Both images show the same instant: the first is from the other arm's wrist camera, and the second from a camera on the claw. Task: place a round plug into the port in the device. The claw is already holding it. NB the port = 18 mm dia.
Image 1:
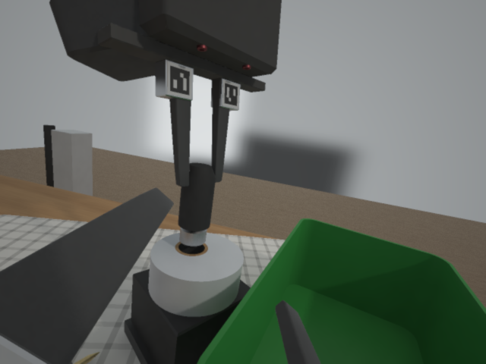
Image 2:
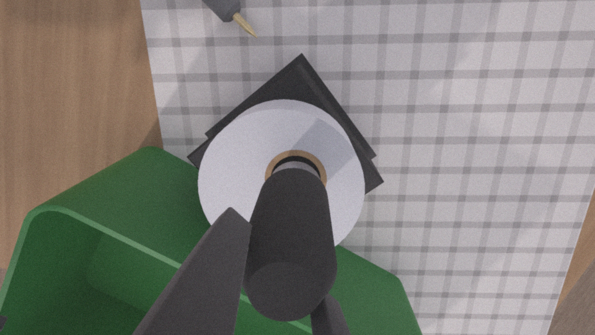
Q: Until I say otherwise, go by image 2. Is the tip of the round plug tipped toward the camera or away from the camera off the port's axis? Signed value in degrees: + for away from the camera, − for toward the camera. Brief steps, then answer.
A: If it were straight, the round plug would be seen about 23° from end-on
It's seen about 22° from end-on
Its rear end leans 23 - 22 = 1° toward the camera, so its tip points away from the camera
Final answer: 1
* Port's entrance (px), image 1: [191, 247]
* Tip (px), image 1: [192, 243]
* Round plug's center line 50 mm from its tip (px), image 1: [199, 171]
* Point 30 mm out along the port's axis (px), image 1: [196, 206]
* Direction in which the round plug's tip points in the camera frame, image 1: [-0.14, 0.96, 0.25]
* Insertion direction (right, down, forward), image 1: [-0.15, 0.95, 0.26]
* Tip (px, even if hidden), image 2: [295, 183]
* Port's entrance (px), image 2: [295, 179]
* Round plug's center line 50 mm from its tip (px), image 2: [285, 278]
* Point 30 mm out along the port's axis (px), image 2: [291, 221]
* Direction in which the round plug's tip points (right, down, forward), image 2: [0.03, -0.33, 0.94]
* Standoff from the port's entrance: 3.3 mm
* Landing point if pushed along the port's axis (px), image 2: [295, 179]
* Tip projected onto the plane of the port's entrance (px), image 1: [191, 247]
